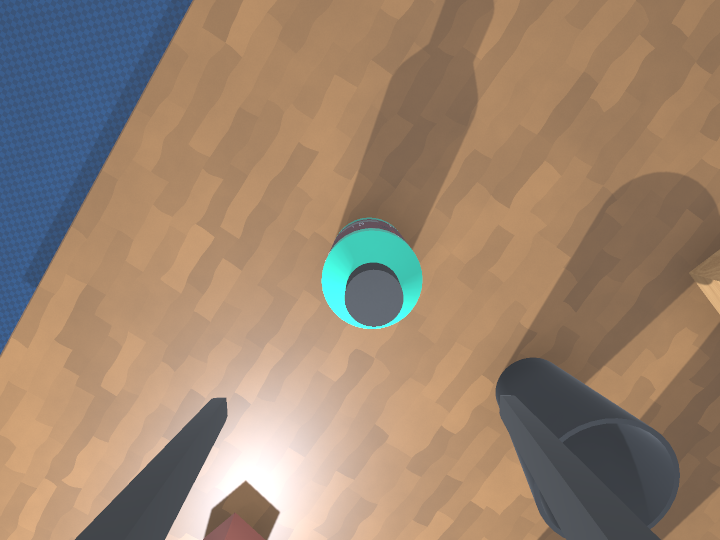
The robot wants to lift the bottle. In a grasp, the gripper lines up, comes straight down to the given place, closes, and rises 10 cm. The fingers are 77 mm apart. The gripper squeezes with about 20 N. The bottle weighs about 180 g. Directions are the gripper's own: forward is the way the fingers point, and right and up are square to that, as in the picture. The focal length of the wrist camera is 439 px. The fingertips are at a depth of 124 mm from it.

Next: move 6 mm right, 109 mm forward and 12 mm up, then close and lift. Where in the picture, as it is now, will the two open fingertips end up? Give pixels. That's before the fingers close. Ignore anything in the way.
[299, 280] and [448, 279]

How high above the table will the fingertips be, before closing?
105 mm

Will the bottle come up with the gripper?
Yes

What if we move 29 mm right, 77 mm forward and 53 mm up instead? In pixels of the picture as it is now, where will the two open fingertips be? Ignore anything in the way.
[339, 203] and [518, 201]

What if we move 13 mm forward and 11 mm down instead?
[241, 417] and [485, 415]

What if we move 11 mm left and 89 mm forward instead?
[259, 314] and [419, 312]

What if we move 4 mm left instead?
[214, 406] and [486, 404]
